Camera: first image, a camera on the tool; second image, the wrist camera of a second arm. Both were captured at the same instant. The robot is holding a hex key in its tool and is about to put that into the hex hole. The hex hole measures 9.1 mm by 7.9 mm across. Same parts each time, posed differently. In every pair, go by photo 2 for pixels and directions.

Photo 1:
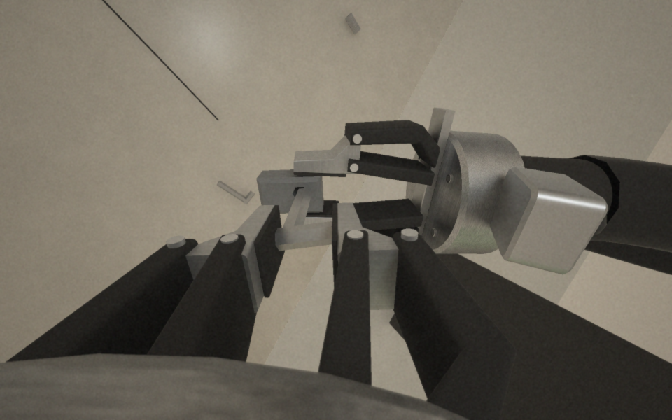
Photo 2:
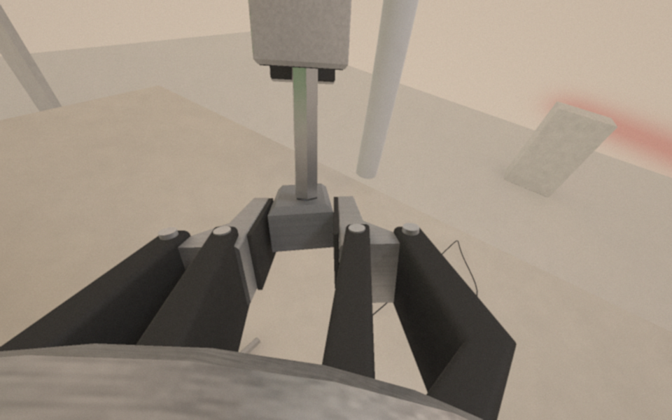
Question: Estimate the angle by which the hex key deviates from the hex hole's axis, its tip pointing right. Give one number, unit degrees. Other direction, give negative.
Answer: -3

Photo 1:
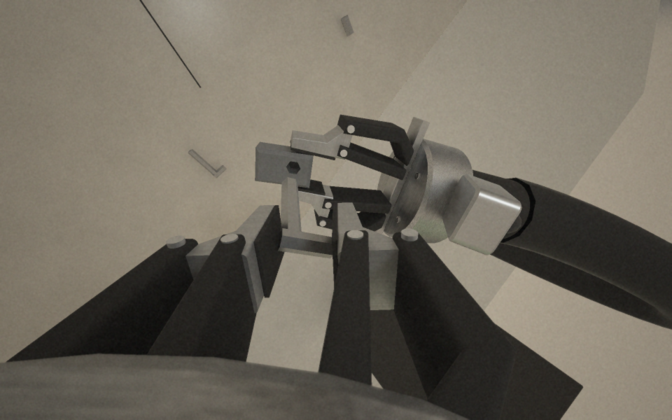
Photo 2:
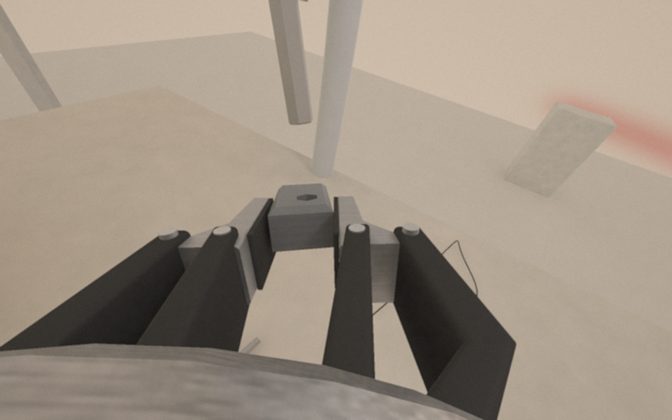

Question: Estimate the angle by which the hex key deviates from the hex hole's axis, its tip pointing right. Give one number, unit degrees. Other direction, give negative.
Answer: 4
